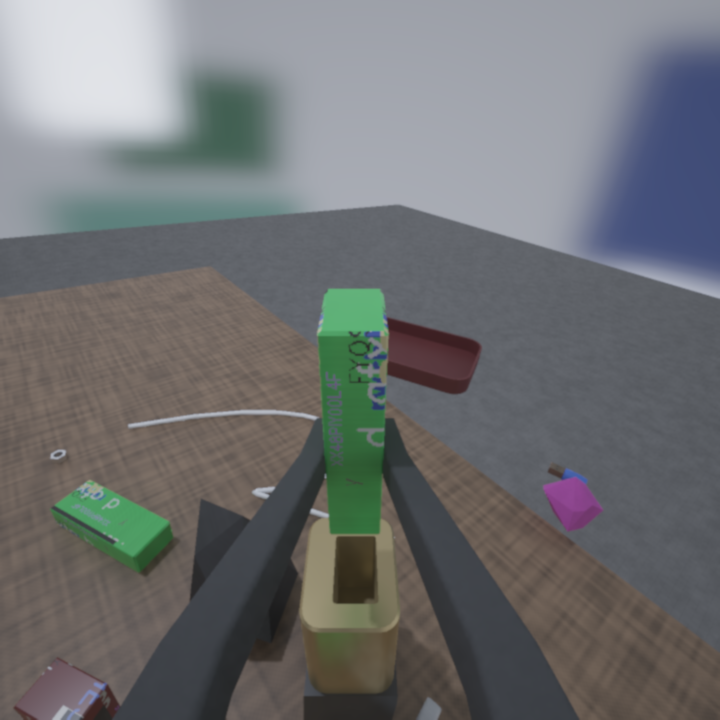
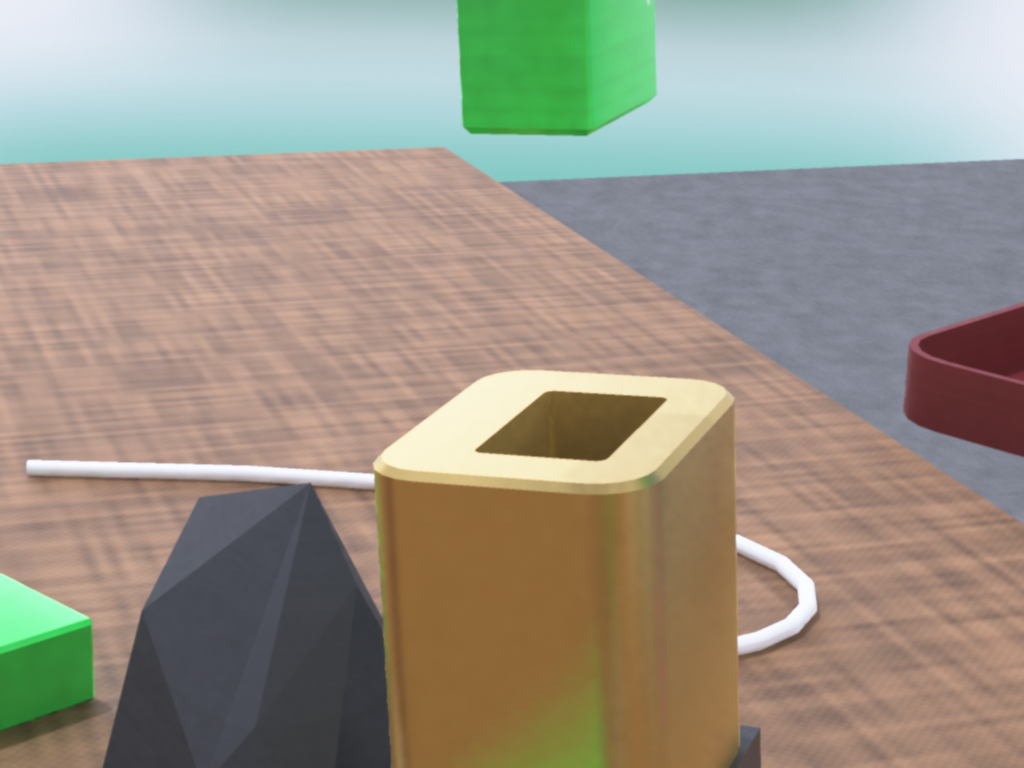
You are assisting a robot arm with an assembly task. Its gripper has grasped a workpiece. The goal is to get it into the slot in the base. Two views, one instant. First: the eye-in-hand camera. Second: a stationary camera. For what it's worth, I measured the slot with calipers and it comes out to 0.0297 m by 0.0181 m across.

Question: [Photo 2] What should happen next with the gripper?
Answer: It's lined up and straight, so slide it straight in.
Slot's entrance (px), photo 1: (355, 567)
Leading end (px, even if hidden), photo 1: (355, 501)
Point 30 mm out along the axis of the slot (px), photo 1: (355, 521)
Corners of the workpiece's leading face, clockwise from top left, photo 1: (336, 473), (374, 473), (377, 533), (332, 533)
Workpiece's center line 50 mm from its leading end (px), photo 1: (354, 390)
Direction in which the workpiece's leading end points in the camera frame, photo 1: [0.00, 0.85, 0.52]
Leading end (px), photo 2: (563, 117)
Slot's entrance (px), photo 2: (574, 424)
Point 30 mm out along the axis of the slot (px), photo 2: (566, 203)
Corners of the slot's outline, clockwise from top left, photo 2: (471, 452), (546, 390), (669, 397), (604, 462)
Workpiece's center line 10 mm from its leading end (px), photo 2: (560, 39)
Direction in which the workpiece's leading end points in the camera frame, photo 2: [0.04, 0.96, 0.27]
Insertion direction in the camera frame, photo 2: [0.04, 0.96, 0.27]
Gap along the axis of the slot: 41.3 mm
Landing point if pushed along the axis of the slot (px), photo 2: (573, 424)
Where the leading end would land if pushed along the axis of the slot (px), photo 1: (355, 567)
